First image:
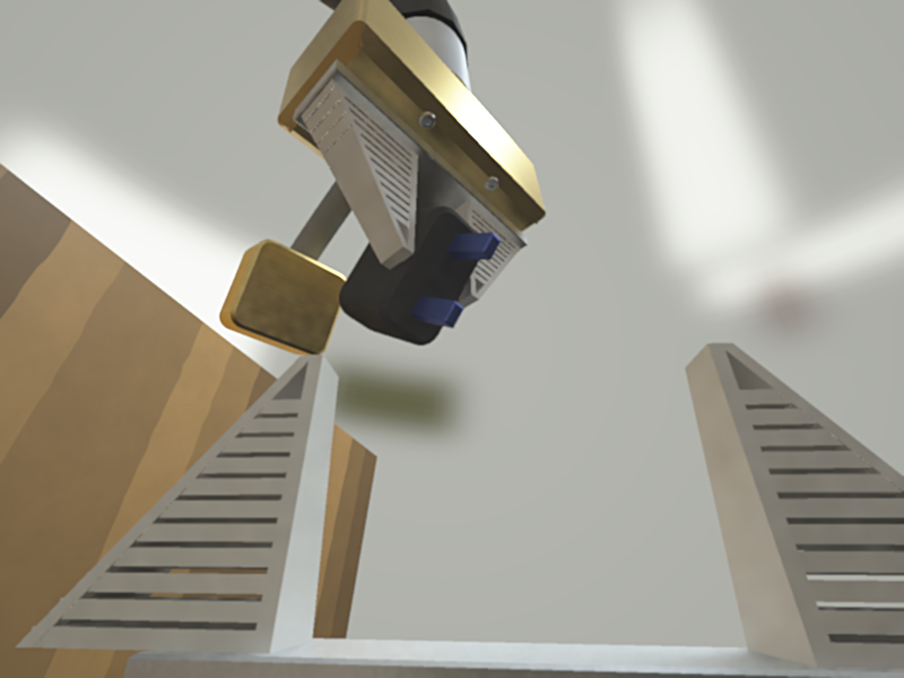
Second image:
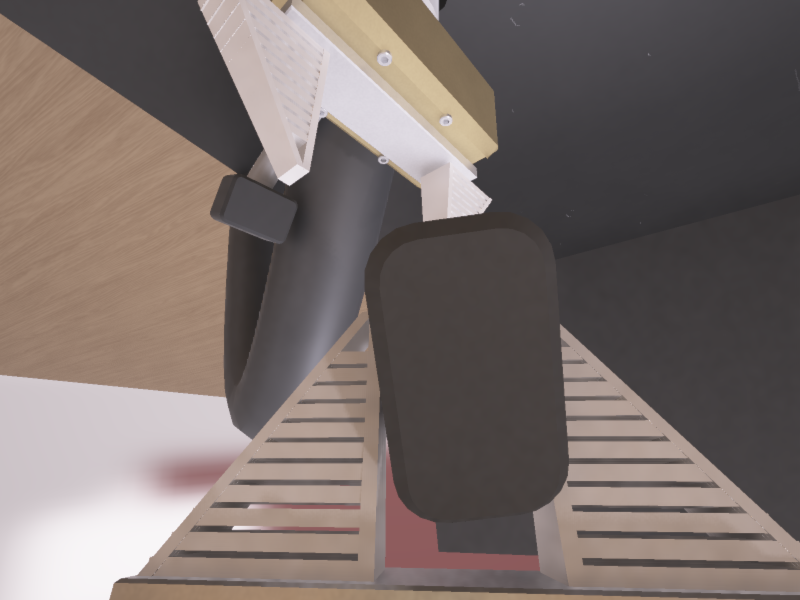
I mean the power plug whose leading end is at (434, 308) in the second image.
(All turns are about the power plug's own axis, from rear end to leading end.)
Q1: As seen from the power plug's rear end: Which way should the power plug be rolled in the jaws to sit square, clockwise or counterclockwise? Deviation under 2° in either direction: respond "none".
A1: clockwise
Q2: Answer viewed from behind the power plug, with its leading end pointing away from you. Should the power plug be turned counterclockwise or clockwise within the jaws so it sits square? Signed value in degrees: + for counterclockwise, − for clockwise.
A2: -5
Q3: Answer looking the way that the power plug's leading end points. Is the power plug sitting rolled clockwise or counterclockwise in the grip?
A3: counterclockwise
